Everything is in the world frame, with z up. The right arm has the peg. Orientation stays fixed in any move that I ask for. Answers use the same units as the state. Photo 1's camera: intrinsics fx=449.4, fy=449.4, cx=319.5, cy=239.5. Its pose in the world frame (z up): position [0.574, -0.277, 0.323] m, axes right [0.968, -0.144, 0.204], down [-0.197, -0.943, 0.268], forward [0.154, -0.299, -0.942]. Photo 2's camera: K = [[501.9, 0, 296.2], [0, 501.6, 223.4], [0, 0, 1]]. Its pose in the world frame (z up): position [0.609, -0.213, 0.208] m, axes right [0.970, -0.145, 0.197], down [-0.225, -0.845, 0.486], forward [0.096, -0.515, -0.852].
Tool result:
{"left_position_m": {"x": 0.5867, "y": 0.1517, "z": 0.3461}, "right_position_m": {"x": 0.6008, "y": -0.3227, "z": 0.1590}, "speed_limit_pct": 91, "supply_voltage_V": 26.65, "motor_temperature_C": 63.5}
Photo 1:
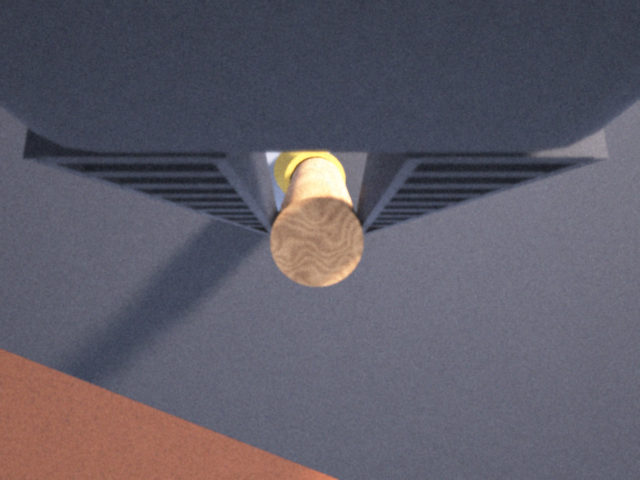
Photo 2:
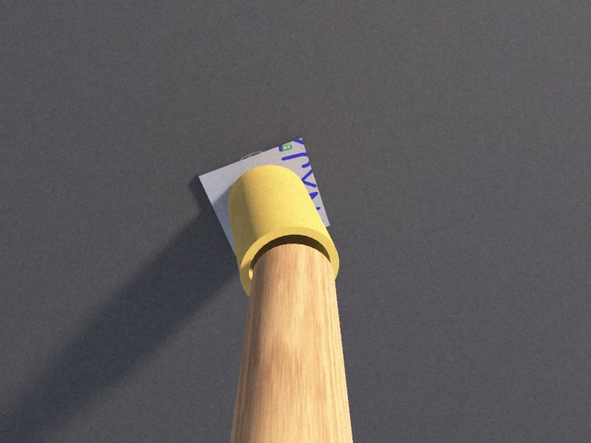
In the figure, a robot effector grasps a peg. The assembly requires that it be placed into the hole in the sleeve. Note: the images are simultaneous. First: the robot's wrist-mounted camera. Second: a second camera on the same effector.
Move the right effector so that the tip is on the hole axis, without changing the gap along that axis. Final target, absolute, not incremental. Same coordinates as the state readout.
{"x": 0.6008, "y": -0.3229, "z": 0.1590}
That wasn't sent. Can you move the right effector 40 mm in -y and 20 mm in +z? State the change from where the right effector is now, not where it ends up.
{"x": 0.0000, "y": -0.0400, "z": 0.0200}
